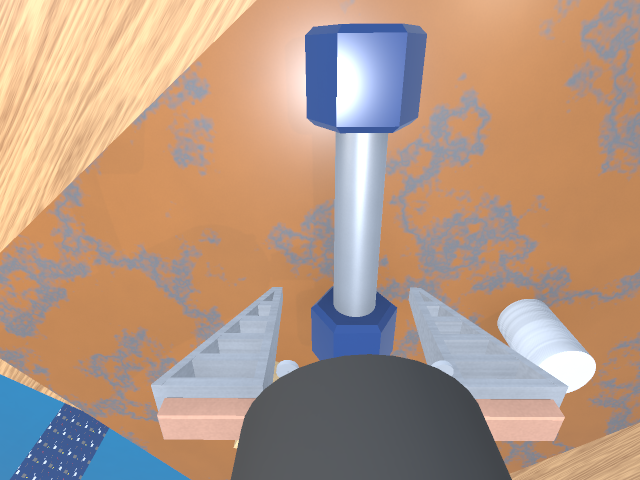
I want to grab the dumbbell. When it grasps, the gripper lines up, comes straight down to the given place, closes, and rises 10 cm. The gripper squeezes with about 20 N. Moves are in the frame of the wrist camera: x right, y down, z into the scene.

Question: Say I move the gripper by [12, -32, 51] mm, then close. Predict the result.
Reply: It's held firmly, and lifts cleanly.

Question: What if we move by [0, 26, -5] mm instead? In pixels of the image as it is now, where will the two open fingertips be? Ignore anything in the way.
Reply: [281, 365] and [413, 366]

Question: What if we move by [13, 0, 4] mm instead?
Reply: [317, 291] and [441, 292]

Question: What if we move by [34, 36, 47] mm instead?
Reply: [360, 352] and [455, 352]

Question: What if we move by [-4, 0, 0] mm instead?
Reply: [273, 293] and [400, 293]

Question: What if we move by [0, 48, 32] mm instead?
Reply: [289, 385] and [392, 386]

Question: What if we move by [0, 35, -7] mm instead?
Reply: [280, 394] and [414, 394]

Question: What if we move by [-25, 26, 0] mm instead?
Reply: [217, 361] and [344, 362]
